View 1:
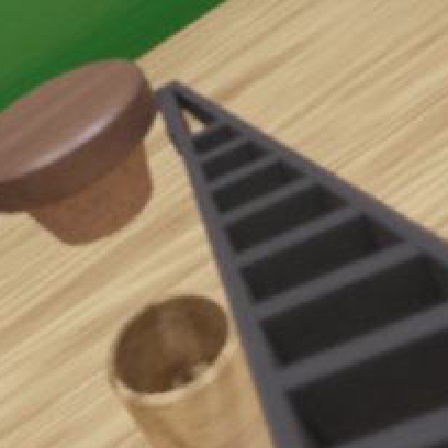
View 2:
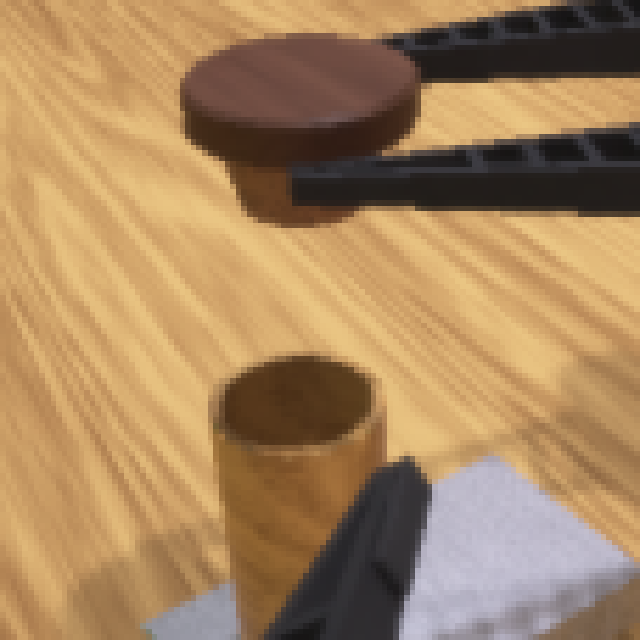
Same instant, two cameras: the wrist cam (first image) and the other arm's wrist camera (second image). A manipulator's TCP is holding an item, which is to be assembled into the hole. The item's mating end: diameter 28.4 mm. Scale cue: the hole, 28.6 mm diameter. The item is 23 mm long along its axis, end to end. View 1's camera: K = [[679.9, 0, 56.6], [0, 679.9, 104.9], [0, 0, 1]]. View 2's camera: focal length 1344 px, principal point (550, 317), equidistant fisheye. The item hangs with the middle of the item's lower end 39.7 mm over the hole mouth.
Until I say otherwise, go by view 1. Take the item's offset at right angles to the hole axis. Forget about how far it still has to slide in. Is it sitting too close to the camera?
Yes
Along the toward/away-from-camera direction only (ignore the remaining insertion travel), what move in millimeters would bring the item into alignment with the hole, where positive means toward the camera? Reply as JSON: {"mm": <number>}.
{"mm": -5.1}
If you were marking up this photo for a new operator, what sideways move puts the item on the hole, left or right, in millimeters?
Left, 3.1 mm
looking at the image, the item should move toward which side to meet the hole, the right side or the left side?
the left side
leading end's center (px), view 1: (103, 207)
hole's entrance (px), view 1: (169, 341)
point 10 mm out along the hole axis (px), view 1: (149, 309)
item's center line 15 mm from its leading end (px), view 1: (67, 148)
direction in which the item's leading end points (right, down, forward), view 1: [0.49, 0.82, 0.31]
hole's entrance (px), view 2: (296, 400)
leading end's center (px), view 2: (304, 197)
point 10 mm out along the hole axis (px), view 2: (293, 355)
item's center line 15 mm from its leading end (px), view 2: (300, 118)
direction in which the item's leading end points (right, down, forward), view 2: [-0.04, 0.84, 0.54]
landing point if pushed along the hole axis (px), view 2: (315, 384)
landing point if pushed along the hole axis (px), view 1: (189, 347)
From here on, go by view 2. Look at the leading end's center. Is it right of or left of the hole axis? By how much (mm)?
3.8 mm right
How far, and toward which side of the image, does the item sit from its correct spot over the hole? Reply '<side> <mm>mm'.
right 3.8mm
